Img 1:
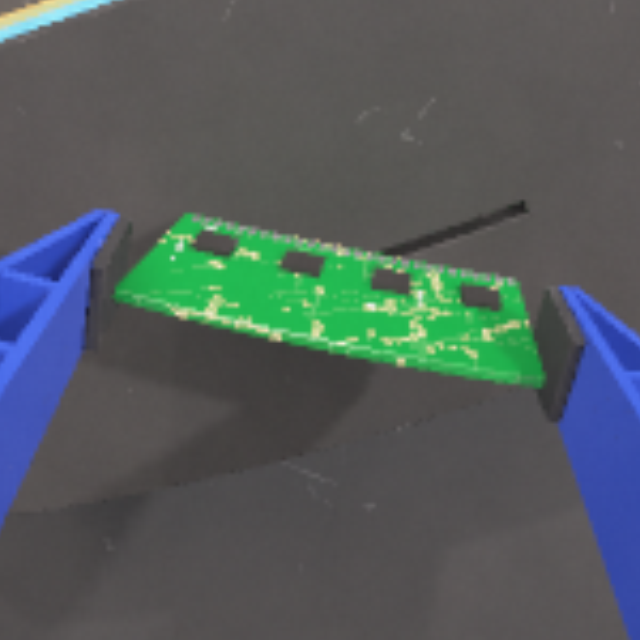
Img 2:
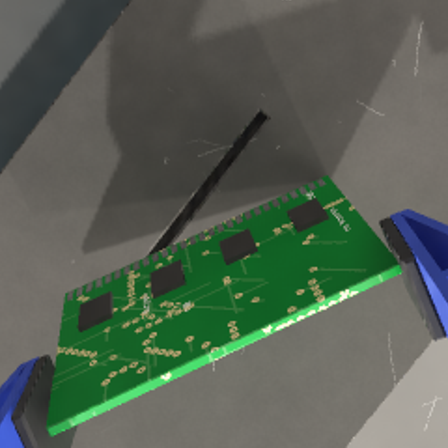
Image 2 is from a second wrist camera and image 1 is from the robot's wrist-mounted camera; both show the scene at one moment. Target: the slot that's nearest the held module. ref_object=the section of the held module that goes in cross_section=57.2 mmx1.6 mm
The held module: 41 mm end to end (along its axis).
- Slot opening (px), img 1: (367, 263)
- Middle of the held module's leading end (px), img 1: (350, 252)
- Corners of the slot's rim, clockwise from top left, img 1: (212, 304), (521, 203), (525, 214), (217, 314)
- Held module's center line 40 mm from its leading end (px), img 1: (326, 342)
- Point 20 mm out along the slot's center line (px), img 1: (372, 315)
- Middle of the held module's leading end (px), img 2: (199, 236)
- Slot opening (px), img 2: (178, 224)
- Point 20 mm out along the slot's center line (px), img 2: (171, 264)
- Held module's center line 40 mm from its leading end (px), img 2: (227, 344)
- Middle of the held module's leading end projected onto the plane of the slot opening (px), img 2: (200, 230)
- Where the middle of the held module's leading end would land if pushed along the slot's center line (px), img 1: (349, 245)

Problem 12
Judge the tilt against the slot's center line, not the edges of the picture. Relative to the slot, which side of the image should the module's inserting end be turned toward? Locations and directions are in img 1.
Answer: Left

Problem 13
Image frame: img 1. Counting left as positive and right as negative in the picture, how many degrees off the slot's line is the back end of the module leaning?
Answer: 5°

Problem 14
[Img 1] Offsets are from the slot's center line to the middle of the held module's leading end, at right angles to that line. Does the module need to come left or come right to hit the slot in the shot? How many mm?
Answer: Right, 2.9 mm

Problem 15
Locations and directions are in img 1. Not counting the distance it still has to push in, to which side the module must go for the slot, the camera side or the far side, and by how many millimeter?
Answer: To the far side, 3.7 mm.

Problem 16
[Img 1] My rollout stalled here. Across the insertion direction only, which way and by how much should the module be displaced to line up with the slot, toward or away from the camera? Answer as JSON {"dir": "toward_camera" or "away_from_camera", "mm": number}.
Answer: {"dir": "away_from_camera", "mm": 3.7}

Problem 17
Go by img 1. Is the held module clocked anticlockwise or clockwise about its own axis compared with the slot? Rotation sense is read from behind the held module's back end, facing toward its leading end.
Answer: Clockwise

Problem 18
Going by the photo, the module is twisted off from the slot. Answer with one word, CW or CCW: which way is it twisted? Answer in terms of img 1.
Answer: CW

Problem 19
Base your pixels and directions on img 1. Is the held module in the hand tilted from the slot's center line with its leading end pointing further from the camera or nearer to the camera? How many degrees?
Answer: Further, 7°

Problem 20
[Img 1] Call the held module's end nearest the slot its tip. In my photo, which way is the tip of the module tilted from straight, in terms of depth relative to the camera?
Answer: Away from the camera
